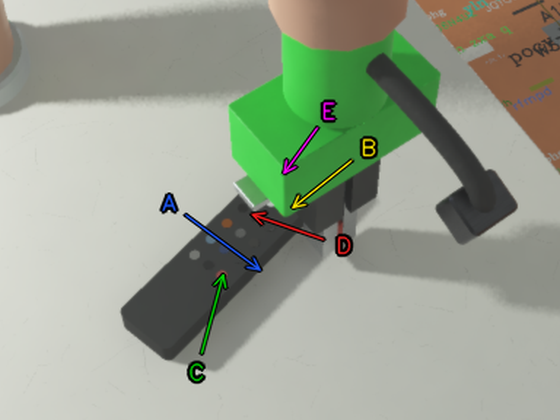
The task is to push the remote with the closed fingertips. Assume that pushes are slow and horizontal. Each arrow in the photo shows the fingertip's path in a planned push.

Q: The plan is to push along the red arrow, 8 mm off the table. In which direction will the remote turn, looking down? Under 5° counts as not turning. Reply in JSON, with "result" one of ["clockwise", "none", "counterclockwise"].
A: {"result": "counterclockwise"}

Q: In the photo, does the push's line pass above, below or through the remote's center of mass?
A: Above it

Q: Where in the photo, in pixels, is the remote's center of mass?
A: (229, 251)

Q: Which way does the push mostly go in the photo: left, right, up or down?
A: left

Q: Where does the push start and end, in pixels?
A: From (323, 239) to (252, 214)
